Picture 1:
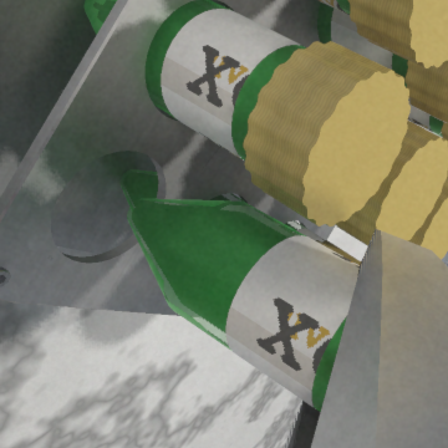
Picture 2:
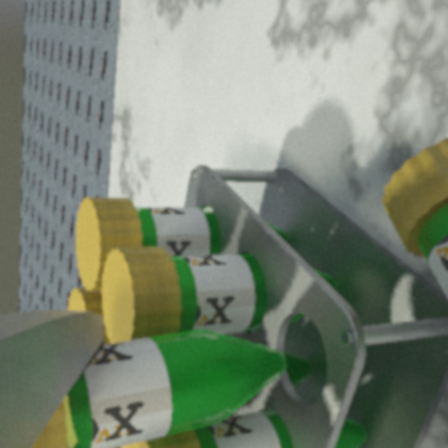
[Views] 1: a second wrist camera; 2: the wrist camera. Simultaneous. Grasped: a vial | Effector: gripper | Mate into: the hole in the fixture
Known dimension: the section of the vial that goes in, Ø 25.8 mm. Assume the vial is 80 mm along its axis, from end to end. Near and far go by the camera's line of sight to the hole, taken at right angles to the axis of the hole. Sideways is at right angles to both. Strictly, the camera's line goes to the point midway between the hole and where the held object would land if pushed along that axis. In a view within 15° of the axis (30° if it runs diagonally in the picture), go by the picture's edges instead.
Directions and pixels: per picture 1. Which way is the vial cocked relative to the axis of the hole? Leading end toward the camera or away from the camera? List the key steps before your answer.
If it were straight, the vial would be seen about 49° from end-on
It's seen about 47° from end-on
Its tail end leans 49 - 47 = 2° toward the camera, so its leading end points away from the camera
Final answer: away
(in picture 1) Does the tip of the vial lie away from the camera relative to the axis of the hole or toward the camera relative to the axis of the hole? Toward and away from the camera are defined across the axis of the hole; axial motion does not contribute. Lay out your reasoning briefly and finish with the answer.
Picture 1: leading end at [140, 212], hole at [113, 208]
Picture 2: leading end at [281, 361], hole at [300, 358]
Let g be the gap along the axis, d the offset away from picture 1's camera, and s the offset downward in picture 1
s ≈ -2.7 mm
In picture 1 it looks 4.5 mm out along the axis: 0.73 g + 0.68 d + 0.01 s = 4.5
In picture 2 it looks 0.0 mm across the axis (down is positive): -0.82 d - 0.57 s = 0.0
Solving: g = 4.5 mm, d = 1.9 mm
Final answer: away
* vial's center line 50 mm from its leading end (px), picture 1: [319, 322]
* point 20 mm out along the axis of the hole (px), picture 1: [175, 254]
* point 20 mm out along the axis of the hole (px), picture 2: [239, 366]
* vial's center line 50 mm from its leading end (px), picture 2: [114, 394]
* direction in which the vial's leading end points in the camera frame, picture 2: [0.88, -0.09, 0.47]
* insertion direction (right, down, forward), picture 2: [0.87, -0.03, 0.49]
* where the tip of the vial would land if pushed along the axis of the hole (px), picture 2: [294, 359]
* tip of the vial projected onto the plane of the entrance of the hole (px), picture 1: [126, 202]
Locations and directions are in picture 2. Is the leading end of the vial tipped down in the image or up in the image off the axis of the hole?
up
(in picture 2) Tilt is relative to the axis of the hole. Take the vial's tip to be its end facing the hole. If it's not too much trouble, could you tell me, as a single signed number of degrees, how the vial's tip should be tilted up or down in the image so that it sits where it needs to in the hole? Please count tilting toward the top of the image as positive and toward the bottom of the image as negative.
-3°
